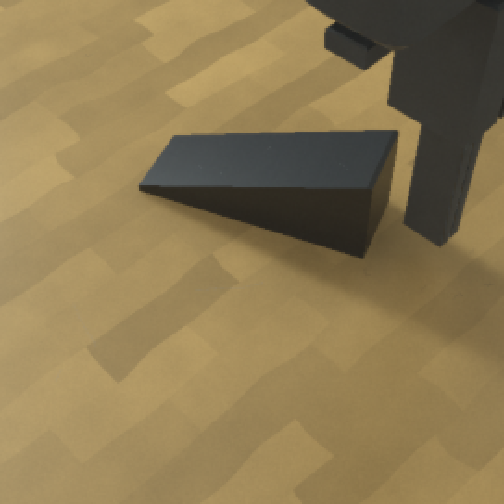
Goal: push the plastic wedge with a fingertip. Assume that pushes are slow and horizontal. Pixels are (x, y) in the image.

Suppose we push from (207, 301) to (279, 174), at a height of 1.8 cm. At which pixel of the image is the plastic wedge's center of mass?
(294, 182)

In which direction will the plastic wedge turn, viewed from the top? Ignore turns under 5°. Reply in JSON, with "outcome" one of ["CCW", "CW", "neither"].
{"outcome": "CW"}
